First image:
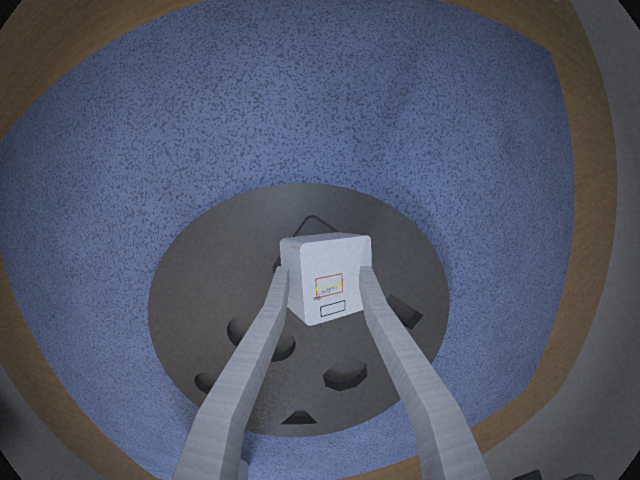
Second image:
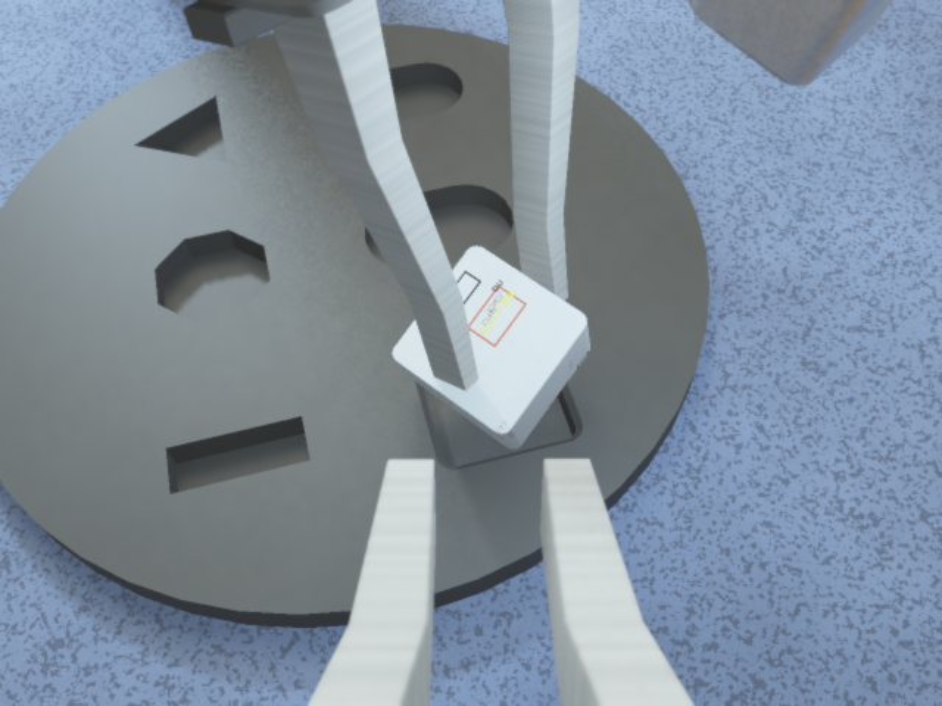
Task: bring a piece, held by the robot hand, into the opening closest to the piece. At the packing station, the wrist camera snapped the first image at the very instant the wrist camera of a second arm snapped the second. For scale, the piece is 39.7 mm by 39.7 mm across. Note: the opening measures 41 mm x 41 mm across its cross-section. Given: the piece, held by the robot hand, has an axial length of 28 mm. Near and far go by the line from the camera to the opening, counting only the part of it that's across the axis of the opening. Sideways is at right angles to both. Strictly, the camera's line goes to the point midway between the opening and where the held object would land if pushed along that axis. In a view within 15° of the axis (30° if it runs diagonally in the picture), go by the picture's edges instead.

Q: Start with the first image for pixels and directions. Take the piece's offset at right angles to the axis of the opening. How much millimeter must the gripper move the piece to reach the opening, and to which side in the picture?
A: 4 mm to the right

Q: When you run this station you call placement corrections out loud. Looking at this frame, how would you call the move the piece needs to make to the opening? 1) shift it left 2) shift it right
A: 2

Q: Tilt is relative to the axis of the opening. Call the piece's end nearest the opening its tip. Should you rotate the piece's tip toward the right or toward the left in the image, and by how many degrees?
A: Toward the right, 21°

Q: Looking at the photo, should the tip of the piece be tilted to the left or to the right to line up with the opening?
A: To the right.
